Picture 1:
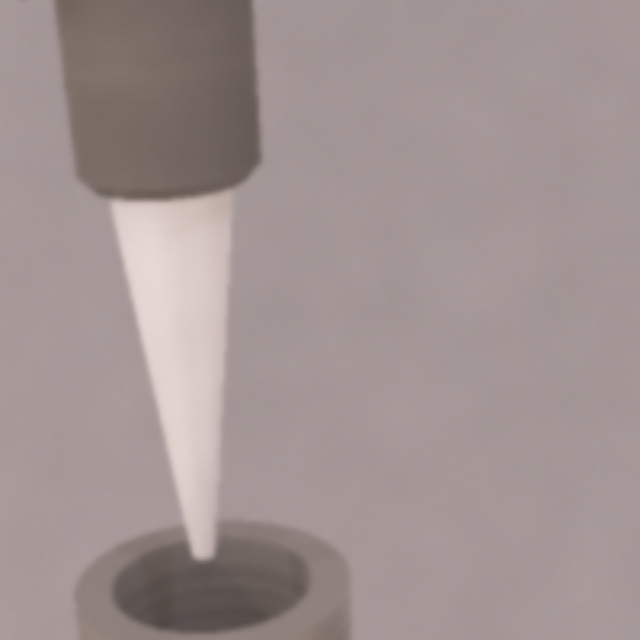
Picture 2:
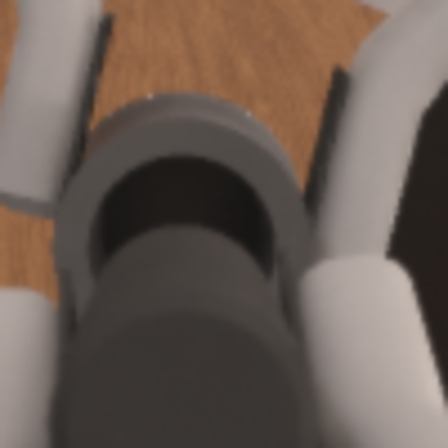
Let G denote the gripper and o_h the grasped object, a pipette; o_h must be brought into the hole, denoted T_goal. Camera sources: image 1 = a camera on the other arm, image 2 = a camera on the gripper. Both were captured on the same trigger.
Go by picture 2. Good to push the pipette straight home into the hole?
Yes. It's lined up and straight, so guide it straight in.
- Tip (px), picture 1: [203, 554]
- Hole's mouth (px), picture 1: [211, 582]
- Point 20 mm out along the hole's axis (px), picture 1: [190, 347]
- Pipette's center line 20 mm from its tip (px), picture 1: [182, 318]
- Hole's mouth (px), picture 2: [182, 248]
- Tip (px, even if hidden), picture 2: [180, 278]
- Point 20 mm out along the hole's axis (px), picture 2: [183, 267]
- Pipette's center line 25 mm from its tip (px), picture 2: [181, 308]
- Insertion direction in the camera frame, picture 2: [-0.01, -0.06, 1.00]
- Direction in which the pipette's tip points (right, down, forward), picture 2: [-0.01, -0.06, 1.00]
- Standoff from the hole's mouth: 1.4 mm
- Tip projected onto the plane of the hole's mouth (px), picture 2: [180, 277]
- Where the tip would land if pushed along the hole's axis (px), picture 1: [205, 568]
